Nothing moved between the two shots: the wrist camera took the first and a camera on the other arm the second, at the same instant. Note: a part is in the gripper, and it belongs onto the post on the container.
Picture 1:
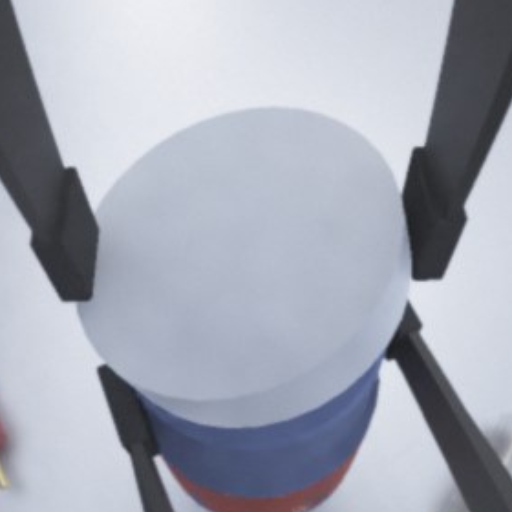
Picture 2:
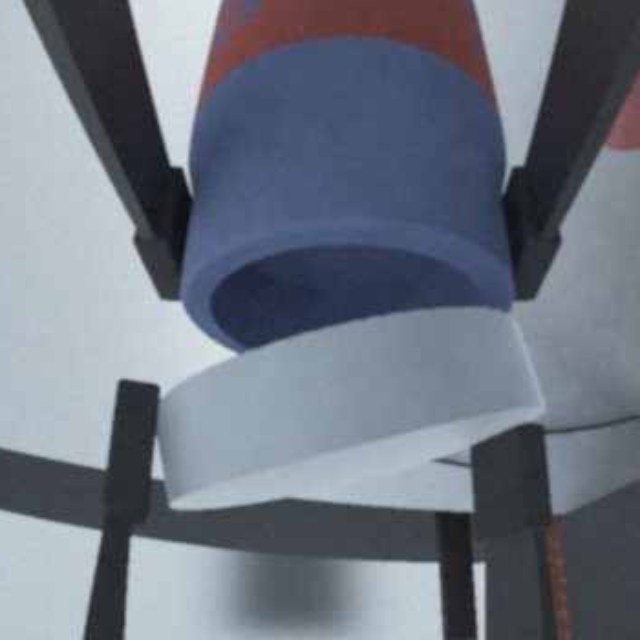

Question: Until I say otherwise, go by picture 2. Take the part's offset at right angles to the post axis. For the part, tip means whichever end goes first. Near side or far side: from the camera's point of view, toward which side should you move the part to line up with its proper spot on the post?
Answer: Near side

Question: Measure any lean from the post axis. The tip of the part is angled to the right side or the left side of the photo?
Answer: It is angled to the left side.

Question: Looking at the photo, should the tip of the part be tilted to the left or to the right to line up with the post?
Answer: To the right.

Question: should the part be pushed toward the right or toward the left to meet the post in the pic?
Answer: toward the right

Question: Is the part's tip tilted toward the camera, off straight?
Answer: Yes.

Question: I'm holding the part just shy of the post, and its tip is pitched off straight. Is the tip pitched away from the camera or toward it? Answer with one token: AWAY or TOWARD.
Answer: TOWARD
